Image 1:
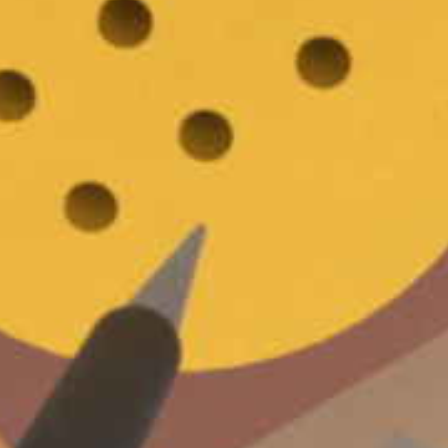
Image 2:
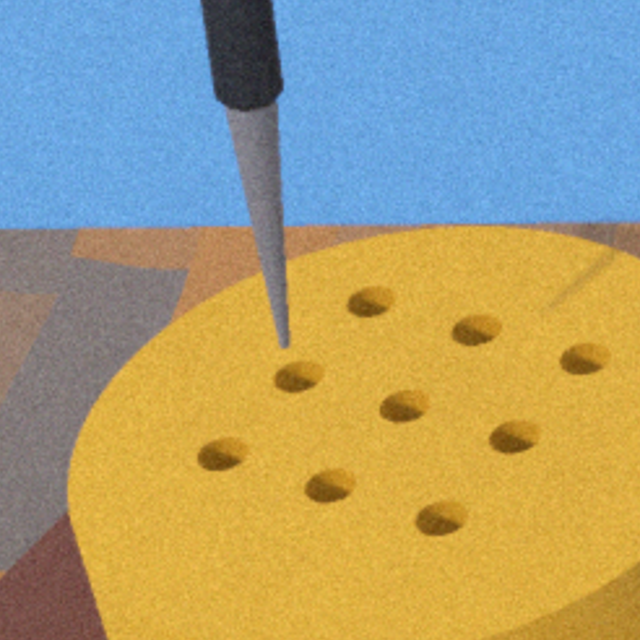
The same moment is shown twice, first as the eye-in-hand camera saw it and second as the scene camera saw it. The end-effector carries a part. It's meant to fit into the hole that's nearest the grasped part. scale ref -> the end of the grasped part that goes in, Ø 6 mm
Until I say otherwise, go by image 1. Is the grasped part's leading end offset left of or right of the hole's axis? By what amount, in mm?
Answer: right, 2 mm

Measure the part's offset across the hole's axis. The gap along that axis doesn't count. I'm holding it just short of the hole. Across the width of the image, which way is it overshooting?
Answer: To the right.

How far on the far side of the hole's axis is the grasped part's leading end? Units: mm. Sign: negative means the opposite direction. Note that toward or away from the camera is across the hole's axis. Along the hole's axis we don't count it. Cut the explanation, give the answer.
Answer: 1

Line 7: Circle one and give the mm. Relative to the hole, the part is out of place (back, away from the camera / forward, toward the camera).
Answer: Back, away from the camera, 1 mm

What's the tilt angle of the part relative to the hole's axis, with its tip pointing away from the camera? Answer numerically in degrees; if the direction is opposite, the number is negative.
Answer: 5
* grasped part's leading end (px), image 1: [201, 229]
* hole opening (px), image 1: [205, 135]
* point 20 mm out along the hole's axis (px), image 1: [185, 201]
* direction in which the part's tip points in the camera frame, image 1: [0.05, -0.13, 0.99]
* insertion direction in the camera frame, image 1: [0.00, -0.24, 0.97]
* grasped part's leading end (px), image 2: [285, 345]
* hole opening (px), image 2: [330, 485]
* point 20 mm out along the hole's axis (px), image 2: [297, 355]
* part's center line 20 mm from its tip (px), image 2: [264, 196]
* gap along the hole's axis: 23 mm
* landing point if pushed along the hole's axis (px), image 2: [324, 499]
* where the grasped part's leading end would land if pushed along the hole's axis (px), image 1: [222, 148]
